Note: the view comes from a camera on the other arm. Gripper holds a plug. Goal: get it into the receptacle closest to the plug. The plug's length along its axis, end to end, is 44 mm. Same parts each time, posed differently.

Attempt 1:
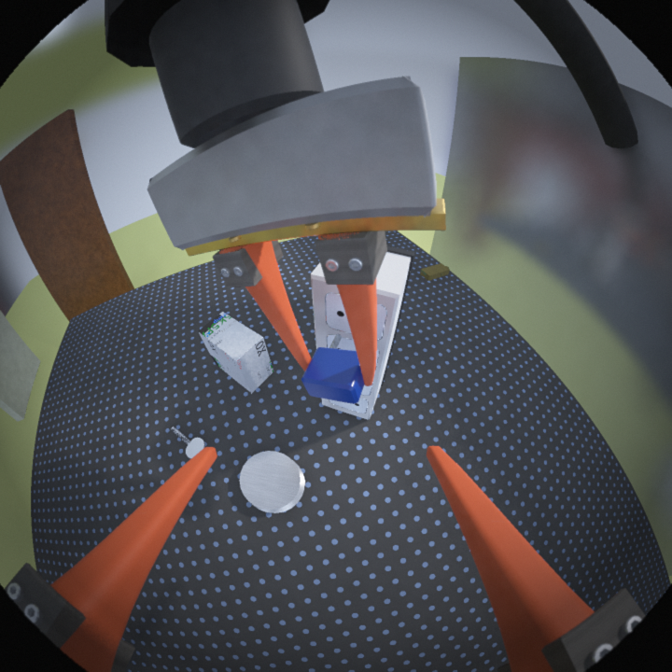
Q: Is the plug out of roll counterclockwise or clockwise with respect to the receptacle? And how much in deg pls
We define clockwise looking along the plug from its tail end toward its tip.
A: Counterclockwise, 14°
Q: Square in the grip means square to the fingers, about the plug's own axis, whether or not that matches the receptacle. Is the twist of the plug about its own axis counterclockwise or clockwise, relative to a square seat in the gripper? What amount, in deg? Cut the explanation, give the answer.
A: 0°
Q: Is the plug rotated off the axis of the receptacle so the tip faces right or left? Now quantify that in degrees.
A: Left, 1°
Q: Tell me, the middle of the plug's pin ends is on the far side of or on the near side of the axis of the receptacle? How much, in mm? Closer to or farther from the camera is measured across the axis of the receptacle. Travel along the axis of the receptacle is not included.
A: Far side, 10 mm
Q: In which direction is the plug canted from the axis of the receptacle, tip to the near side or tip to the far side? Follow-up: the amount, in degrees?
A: 0°
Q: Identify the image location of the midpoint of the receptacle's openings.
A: [354, 317]
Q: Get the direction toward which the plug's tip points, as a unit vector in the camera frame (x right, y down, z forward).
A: [0.33, -0.70, 0.64]
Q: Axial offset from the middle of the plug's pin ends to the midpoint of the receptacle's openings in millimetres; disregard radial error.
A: 7 mm

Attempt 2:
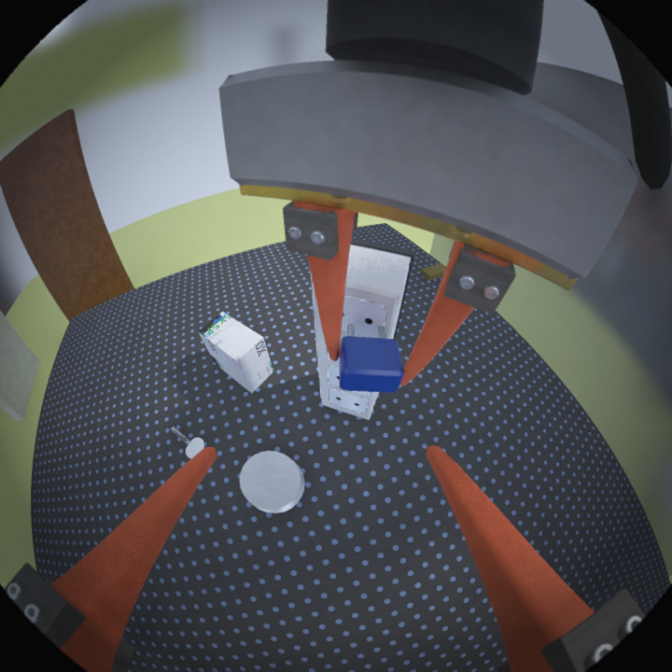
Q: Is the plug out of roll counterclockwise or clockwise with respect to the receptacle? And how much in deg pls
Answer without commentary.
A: Clockwise, 3°
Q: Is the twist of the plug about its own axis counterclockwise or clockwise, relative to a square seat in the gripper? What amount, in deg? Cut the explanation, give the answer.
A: Counterclockwise, 1°
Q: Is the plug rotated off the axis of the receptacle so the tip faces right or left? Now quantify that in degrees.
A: Left, 18°
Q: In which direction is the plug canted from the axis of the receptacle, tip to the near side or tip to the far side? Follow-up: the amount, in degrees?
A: Far side, 10°
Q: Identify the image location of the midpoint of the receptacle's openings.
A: [354, 317]
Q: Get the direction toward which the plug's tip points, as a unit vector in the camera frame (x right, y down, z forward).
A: [0.01, -0.67, 0.74]
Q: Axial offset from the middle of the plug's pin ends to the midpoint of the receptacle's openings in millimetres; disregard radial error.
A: 4 mm

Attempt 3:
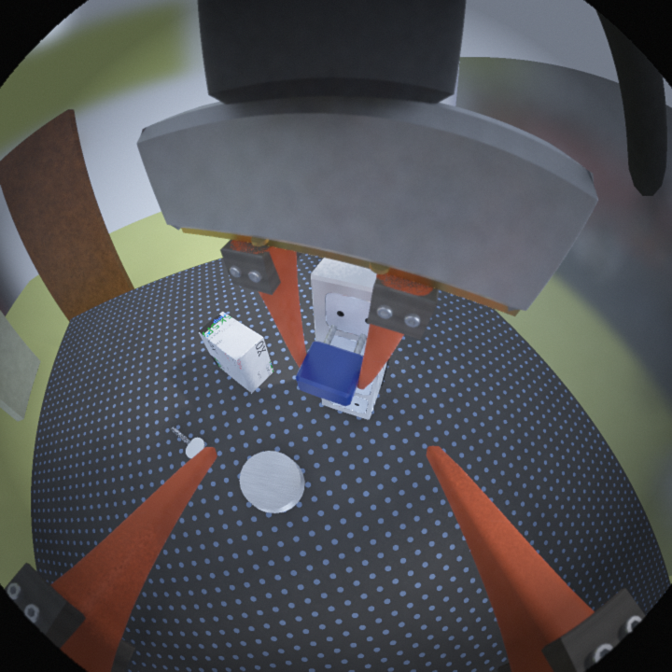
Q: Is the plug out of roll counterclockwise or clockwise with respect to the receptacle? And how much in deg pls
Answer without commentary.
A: Clockwise, 3°
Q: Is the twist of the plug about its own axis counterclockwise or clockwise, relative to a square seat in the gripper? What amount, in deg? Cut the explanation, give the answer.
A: 0°
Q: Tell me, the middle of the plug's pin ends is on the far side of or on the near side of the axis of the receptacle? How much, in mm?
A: Far side, 2 mm
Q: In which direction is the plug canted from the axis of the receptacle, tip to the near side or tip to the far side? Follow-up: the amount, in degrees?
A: Near side, 8°
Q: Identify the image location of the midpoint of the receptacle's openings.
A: [354, 317]
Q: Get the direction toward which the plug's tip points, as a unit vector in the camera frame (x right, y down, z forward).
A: [0.35, -0.78, 0.52]
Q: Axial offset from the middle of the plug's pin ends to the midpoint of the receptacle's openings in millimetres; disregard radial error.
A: 10 mm
